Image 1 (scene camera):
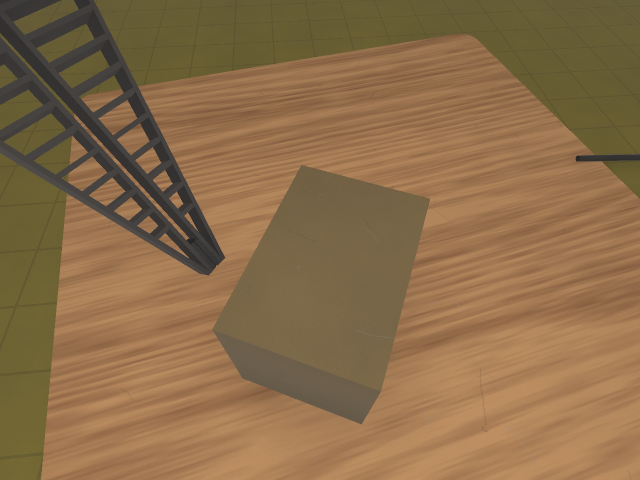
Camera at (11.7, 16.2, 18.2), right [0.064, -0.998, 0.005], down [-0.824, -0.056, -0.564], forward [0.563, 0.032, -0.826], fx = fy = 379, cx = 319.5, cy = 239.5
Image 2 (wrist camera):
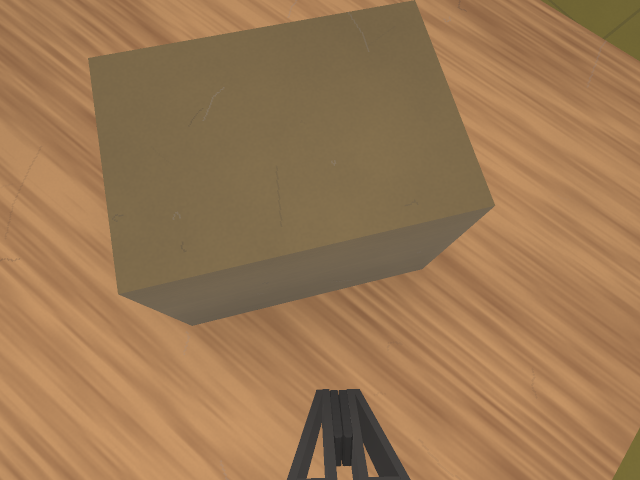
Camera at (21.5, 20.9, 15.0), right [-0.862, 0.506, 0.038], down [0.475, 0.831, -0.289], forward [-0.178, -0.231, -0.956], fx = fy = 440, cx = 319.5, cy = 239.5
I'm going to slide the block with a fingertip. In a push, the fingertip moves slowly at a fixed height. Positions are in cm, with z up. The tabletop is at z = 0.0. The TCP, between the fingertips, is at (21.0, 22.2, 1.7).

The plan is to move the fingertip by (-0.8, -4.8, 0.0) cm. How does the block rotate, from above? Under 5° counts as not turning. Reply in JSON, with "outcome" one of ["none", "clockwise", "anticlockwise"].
{"outcome": "clockwise"}
